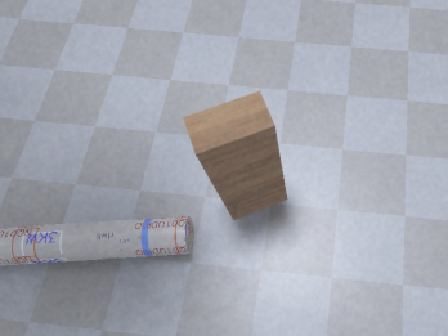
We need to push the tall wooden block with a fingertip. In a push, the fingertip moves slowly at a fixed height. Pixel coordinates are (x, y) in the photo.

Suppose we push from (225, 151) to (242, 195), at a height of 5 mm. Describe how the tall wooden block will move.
It slides, and turns counterclockwise by about 40° (seen from above).
